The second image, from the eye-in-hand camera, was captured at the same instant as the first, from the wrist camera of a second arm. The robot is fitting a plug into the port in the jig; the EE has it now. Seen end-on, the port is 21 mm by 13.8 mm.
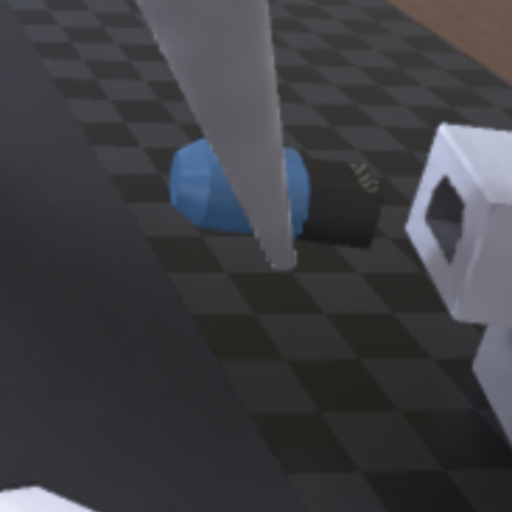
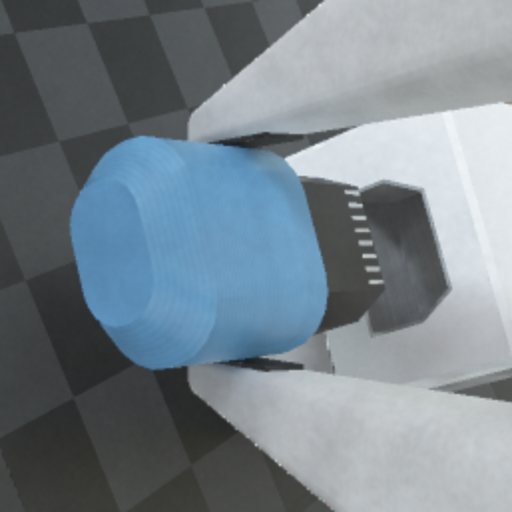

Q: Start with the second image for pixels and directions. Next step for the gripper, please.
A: It's lined up and straight, so slide it straight in.
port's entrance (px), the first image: (445, 214)
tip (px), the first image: (367, 203)
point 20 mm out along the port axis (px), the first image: (357, 203)
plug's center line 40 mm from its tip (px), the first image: (194, 181)
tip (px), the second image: (331, 251)
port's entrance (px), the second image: (394, 253)
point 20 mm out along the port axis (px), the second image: (321, 253)
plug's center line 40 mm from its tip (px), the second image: (138, 252)
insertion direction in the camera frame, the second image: [0.65, 0.00, 0.76]
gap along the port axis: 18 mm
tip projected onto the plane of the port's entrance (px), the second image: (395, 251)
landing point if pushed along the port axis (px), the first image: (445, 213)
